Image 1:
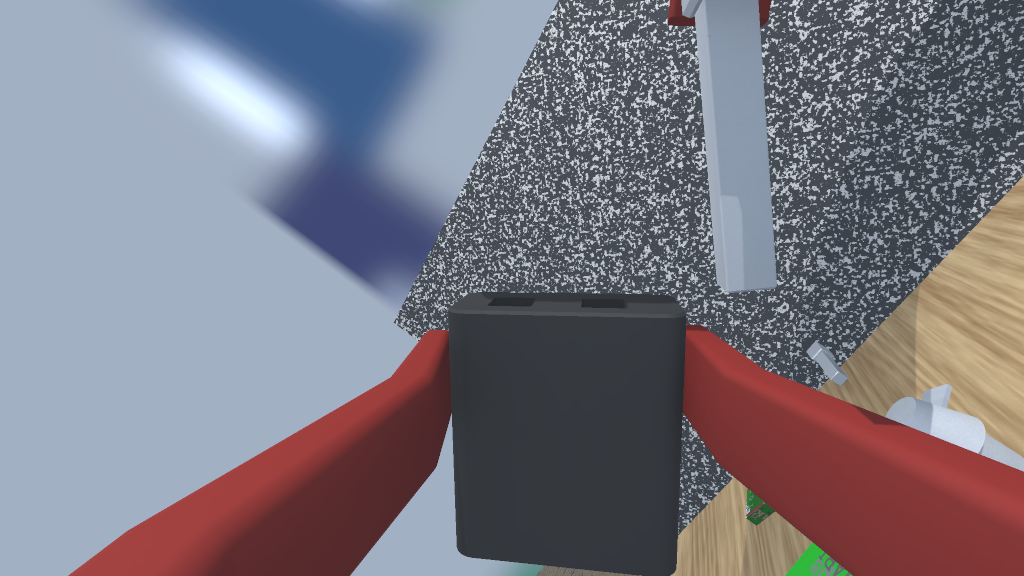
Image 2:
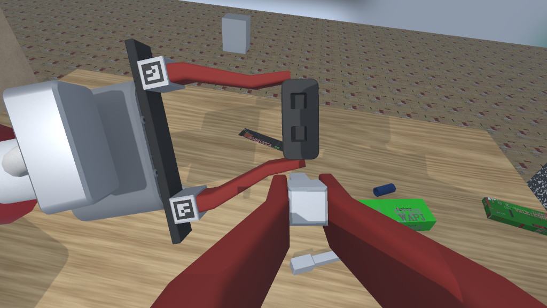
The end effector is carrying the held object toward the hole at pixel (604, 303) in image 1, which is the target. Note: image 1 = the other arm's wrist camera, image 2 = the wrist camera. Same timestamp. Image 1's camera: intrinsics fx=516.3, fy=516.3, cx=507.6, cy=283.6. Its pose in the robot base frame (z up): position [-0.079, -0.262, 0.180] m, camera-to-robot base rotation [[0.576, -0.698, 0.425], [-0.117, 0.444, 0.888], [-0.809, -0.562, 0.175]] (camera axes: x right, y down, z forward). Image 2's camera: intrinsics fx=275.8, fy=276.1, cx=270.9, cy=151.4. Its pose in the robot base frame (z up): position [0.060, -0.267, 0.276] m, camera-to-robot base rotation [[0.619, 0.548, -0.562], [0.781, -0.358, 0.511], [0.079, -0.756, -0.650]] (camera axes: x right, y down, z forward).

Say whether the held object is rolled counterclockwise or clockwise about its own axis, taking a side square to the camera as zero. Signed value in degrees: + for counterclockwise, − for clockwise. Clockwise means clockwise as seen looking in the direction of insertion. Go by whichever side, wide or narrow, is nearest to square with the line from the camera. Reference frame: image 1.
14

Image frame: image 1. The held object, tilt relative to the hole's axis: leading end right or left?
Right

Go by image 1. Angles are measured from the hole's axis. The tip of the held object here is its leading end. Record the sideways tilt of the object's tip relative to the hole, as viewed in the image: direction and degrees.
Right, 7°

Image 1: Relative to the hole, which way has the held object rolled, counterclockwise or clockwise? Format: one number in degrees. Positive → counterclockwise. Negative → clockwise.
0
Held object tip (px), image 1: [745, 287]
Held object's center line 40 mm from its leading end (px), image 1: [729, 68]
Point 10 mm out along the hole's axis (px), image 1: [604, 254]
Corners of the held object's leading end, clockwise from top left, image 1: [719, 285], [761, 281], [774, 288], [729, 293]
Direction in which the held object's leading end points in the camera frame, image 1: [0.14, 0.98, 0.15]
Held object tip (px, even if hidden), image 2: [297, 180]
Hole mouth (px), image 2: [299, 134]
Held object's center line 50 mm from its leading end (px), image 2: [303, 194]
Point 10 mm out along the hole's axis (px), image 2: [300, 135]
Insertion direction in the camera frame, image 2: [0.03, -0.13, 0.99]
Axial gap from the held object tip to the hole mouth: 4.0 mm
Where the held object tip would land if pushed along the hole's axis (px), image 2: [296, 178]
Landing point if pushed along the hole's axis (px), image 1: [744, 307]
